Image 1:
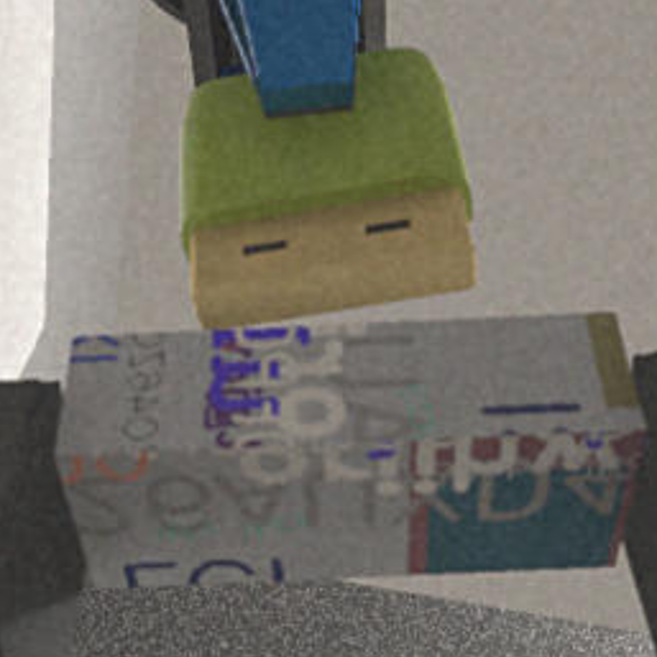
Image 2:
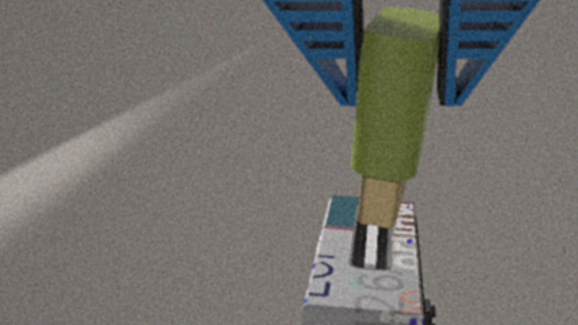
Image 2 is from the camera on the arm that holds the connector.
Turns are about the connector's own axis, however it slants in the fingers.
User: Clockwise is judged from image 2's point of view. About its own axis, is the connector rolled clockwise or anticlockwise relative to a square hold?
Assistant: Clockwise

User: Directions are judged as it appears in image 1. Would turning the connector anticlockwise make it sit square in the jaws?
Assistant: No

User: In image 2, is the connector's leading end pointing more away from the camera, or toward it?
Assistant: Away

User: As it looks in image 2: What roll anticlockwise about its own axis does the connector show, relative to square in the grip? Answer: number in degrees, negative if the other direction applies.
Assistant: -6

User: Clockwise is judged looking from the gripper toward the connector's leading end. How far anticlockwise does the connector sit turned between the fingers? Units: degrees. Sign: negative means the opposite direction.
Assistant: -6
